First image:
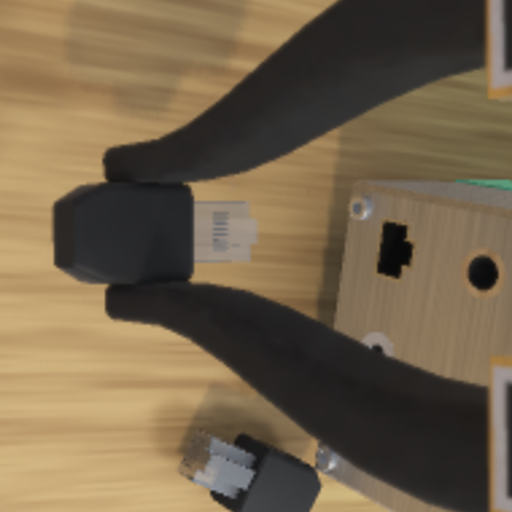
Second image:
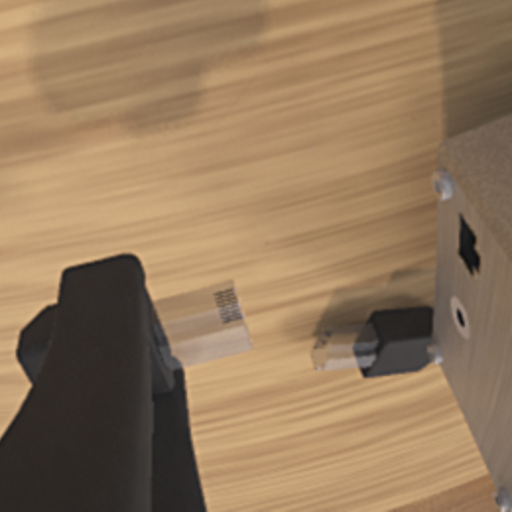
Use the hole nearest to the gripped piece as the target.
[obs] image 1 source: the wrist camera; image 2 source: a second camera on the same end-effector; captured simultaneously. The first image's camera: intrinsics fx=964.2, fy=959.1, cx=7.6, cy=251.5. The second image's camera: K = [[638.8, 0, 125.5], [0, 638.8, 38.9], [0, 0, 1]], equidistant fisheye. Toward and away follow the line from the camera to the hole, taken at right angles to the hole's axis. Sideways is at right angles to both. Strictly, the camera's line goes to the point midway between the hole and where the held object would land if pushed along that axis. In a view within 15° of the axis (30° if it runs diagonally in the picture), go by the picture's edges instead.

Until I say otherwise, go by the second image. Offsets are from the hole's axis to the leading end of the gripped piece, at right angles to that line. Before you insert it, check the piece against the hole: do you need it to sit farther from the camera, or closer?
Farther
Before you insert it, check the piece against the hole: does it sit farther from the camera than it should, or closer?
Closer
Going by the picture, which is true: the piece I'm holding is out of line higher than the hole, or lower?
higher
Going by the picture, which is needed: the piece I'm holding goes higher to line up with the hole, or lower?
lower
